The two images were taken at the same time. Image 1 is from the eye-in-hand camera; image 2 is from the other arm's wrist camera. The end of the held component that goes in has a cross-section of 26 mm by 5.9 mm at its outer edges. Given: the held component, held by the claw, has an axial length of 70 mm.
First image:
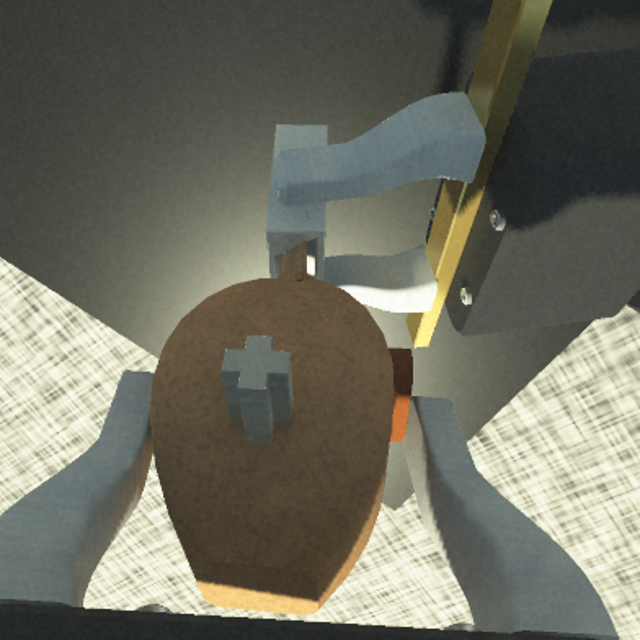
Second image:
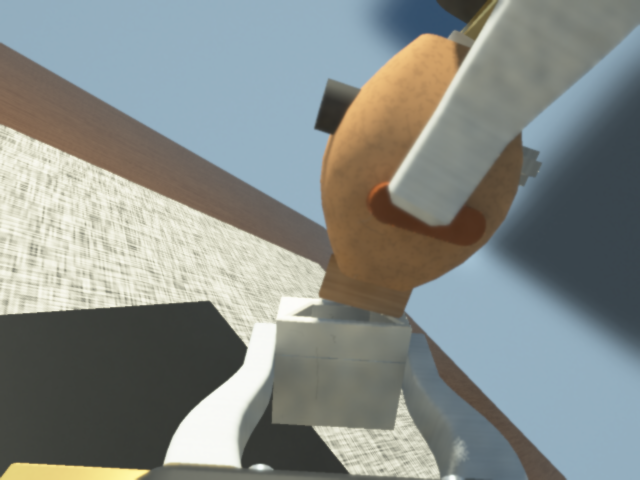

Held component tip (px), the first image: [296, 278]
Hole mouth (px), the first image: [296, 278]
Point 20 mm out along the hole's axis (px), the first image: [292, 348]
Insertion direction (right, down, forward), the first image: [0.06, -0.80, 0.60]
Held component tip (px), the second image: [358, 303]
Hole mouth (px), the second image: [343, 310]
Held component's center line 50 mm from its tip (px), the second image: [418, 137]
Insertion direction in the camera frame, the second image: [-0.08, 0.95, 0.30]
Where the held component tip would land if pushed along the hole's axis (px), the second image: [357, 312]
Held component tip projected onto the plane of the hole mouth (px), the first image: [296, 269]
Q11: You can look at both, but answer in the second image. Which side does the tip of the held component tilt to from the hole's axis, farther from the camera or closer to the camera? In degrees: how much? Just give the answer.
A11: Closer, 4°
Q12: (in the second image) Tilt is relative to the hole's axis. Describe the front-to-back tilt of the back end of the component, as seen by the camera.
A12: Leaning away from the camera
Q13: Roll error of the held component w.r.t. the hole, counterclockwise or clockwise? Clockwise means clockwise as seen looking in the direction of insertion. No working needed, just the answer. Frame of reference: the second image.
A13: Counterclockwise
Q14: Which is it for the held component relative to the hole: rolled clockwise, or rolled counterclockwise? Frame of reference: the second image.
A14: Counterclockwise
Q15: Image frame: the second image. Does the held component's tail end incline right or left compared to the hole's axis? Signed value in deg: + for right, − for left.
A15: 12
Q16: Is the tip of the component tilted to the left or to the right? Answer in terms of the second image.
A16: The tip is tilted to the left.
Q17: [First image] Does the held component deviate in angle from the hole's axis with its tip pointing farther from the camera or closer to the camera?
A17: Farther
